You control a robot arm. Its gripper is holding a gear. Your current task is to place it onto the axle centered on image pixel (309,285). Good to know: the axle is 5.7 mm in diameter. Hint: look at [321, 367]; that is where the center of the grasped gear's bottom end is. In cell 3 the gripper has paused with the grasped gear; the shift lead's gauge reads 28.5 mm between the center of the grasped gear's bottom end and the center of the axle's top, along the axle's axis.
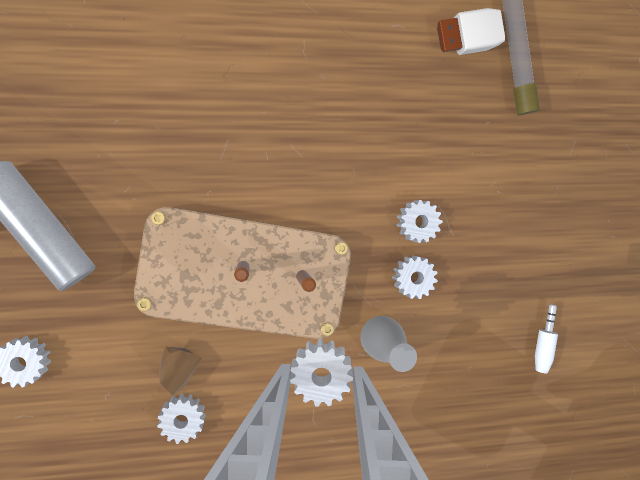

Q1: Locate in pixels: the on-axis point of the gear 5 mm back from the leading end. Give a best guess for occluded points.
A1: [321, 374]
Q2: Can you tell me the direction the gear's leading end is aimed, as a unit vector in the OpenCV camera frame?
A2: [0.02, -0.14, 0.99]
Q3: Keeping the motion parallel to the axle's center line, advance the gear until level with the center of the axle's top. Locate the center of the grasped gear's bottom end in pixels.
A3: [311, 344]
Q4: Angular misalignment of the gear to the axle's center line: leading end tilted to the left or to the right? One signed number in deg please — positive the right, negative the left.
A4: +9
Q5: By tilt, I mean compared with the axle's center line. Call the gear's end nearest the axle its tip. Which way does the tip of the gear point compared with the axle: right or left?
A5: Right
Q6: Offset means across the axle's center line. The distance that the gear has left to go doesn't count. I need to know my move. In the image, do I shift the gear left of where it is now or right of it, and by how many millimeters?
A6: Left of it, 0.8 mm
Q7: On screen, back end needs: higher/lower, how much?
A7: Higher, 5°
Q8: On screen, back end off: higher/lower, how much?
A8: Lower, 5°
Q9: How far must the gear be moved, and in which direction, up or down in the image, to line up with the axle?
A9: 23.7 mm up
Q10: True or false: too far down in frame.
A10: True
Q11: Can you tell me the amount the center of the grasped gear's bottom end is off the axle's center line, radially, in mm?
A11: 23.8
